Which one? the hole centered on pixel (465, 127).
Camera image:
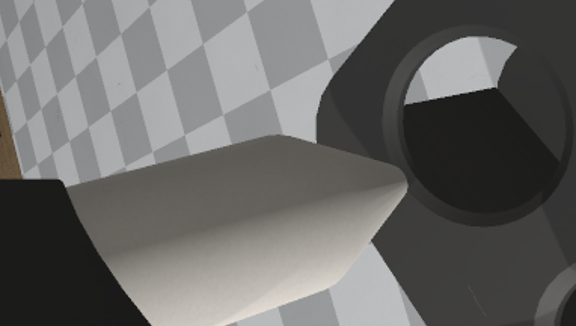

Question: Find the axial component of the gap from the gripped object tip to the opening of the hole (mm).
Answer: 3
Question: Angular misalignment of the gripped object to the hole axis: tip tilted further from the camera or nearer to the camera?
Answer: Further
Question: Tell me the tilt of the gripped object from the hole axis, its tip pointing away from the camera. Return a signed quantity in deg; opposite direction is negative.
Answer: +7
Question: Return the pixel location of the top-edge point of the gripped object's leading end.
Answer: [384, 164]
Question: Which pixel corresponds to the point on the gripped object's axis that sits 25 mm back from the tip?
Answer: [286, 214]
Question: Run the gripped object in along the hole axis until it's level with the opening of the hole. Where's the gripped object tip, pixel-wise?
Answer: [401, 180]
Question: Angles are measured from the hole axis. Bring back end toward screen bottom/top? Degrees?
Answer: Toward screen top, 3°
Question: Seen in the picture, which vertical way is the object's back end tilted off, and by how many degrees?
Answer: Down, 3°
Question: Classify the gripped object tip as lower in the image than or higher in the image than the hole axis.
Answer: Lower
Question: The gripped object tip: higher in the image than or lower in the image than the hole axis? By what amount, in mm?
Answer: 7 mm lower
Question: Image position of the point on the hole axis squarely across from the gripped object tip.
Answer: [452, 130]
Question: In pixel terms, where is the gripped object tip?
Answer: [389, 182]
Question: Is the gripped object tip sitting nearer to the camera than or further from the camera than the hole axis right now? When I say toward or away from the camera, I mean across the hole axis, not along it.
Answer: Further
